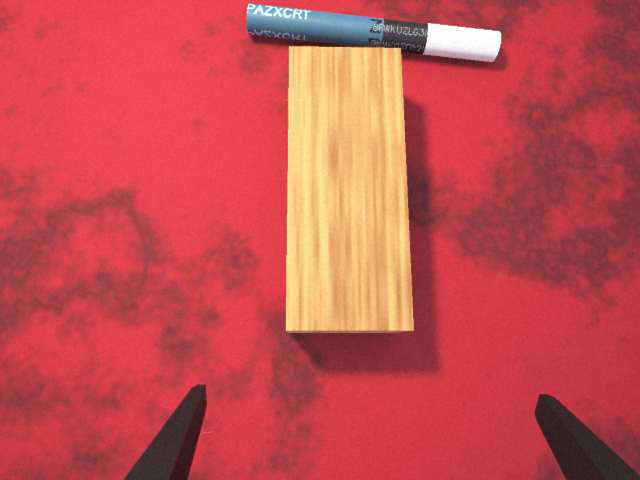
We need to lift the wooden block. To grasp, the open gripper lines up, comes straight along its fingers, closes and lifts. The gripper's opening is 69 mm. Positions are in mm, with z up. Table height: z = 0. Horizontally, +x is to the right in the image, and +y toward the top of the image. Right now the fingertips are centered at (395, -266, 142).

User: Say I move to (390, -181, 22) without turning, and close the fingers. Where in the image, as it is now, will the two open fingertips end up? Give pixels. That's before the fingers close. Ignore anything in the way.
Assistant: (253, 189) and (394, 195)

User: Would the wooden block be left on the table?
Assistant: Yes.
